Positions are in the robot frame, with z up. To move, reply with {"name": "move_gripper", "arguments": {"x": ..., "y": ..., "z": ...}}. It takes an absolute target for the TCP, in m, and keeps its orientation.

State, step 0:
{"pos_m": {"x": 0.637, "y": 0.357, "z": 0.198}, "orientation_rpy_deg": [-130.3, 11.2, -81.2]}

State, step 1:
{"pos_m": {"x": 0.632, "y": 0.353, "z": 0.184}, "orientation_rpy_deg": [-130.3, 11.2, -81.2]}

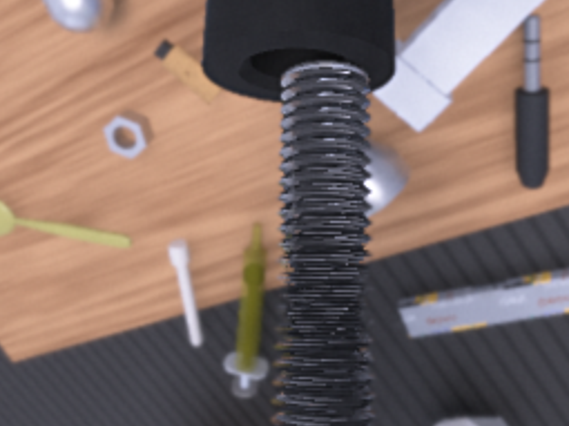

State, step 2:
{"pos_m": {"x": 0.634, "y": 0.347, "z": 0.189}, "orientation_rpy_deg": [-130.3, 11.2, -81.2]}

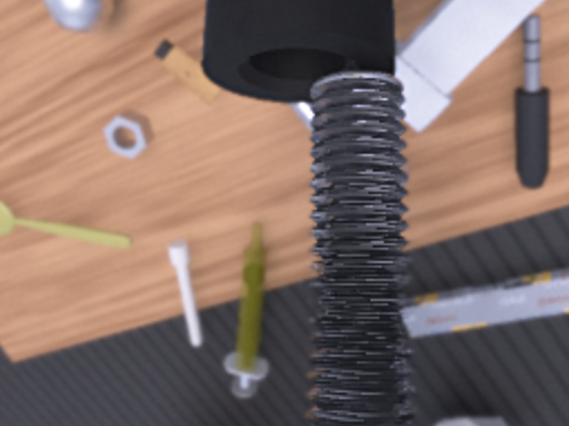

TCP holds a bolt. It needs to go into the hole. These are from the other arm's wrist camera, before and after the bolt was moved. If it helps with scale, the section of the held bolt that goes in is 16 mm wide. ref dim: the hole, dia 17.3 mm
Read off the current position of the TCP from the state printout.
{"x": 0.634, "y": 0.347, "z": 0.189}
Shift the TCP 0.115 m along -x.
{"name": "move_gripper", "arguments": {"x": 0.519, "y": 0.347, "z": 0.189}}
